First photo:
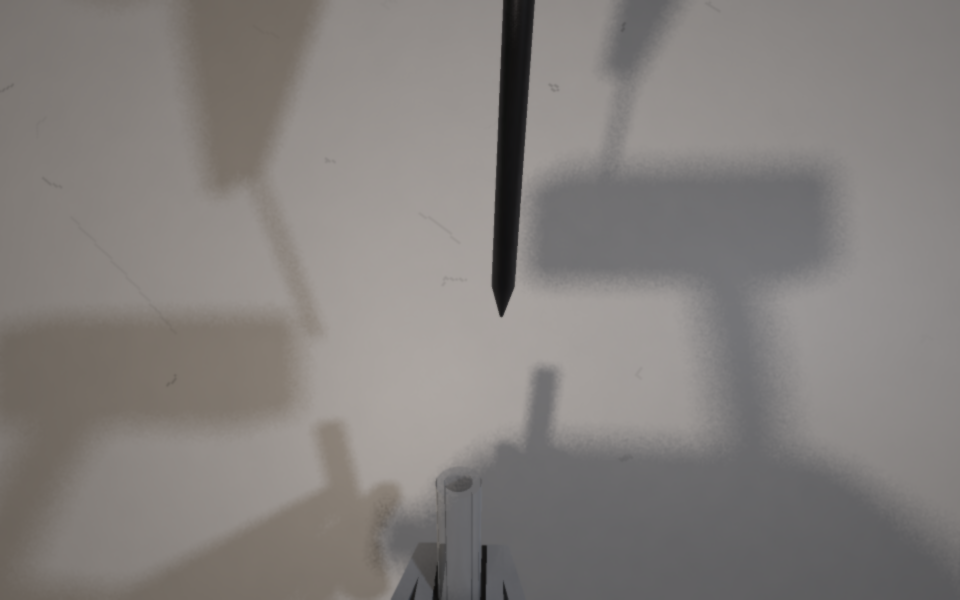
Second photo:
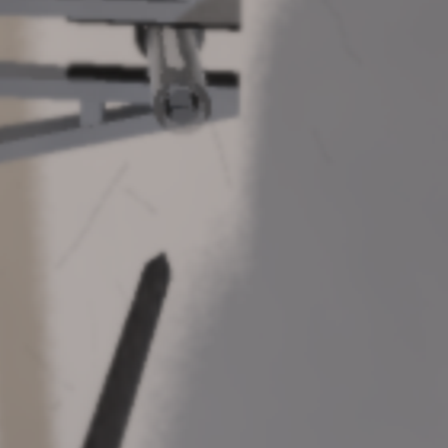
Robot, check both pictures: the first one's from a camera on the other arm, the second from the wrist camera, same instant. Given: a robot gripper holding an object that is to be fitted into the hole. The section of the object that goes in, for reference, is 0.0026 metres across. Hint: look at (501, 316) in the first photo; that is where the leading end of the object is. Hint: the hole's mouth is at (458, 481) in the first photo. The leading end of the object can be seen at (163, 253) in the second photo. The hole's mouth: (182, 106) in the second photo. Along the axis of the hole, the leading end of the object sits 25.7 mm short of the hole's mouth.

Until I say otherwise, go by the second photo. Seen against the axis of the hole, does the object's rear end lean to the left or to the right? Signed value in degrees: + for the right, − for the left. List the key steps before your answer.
Leading end at (163, 253)
20 mm back along its center line: (127, 366)
If it were straight, that would be at (174, 365)
The difference has a component of 47.5 px to the left
At about 12.77 px/mm, that's 47.5 / 12.77 = 3.7 mm
Its rear end leans asin(3.7 / 20) = 11° that way, so its leading end points to the right
Answer: -11
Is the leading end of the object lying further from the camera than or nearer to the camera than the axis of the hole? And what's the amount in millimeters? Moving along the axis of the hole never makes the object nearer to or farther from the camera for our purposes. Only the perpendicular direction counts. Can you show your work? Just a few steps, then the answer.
The second photo: leading end at (163, 253), hole at (182, 106)
The first photo: leading end at (501, 316), hole at (458, 481)
Let g be the gap along the axis, d the offset away from the second photo's camera, and s the offset to the right in the second photo
s ≈ -3.9 mm
In the second photo it looks 12.9 mm out along the axis: 0.33 g + 0.94 d + 0.04 s = 12.9
In the first photo it looks 17.3 mm out along the axis: 0.76 g + 0.03 d + 0.64 s = 17.3
Solving: g = 25.9 mm, d = 4.8 mm
Answer: 4.8 mm further
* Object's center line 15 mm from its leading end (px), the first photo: (508, 184)
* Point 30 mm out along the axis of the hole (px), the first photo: (456, 273)
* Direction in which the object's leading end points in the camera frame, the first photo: [-0.03, 0.89, 0.46]
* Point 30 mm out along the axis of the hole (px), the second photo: (201, 217)
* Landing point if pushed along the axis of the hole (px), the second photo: (153, 152)
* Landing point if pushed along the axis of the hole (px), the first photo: (497, 499)
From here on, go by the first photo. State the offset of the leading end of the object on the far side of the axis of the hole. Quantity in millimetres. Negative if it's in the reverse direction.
-3.3
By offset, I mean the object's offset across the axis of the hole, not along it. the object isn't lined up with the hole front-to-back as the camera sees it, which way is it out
forward, toward the camera
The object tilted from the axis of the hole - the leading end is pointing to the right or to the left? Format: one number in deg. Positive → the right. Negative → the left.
-1
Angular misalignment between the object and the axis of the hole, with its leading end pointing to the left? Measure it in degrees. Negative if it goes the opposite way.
1
